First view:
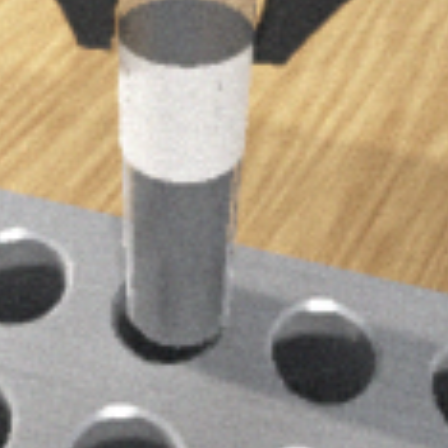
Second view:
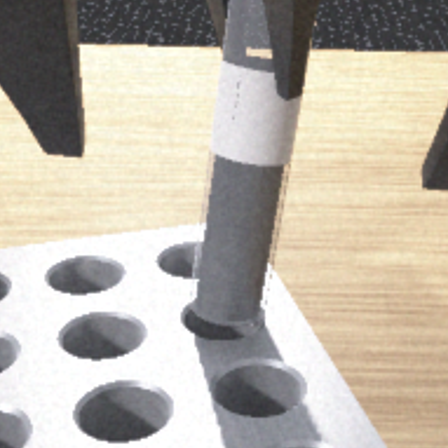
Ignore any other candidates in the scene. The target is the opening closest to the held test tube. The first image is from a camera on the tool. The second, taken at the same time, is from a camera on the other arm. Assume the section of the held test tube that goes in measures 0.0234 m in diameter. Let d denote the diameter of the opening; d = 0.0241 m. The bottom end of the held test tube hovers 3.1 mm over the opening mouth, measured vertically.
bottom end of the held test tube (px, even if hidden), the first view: (178, 307)
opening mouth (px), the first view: (167, 313)
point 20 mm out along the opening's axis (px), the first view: (172, 269)
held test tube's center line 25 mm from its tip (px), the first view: (180, 231)
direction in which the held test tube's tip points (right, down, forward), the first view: [-0.02, 0.76, 0.65]
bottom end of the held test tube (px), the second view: (226, 311)
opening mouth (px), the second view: (223, 316)
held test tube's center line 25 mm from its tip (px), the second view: (238, 234)
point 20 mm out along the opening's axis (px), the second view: (222, 259)
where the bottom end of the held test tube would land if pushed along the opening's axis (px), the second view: (226, 319)
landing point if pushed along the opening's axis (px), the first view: (177, 314)
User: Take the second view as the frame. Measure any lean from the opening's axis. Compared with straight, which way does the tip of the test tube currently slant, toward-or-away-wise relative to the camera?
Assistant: Toward the camera
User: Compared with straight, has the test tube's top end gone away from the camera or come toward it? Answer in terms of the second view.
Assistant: Away
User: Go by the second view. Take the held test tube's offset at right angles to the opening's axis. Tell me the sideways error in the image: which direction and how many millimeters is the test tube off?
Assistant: Right, 1.1 mm
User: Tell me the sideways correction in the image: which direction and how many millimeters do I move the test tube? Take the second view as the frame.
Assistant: Left, 1.1 mm
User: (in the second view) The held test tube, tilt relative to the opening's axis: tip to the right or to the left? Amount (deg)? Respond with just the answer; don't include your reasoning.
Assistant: left, 8°
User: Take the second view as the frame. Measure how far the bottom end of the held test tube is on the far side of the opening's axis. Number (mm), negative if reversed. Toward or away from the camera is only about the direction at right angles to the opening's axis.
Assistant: -2.1
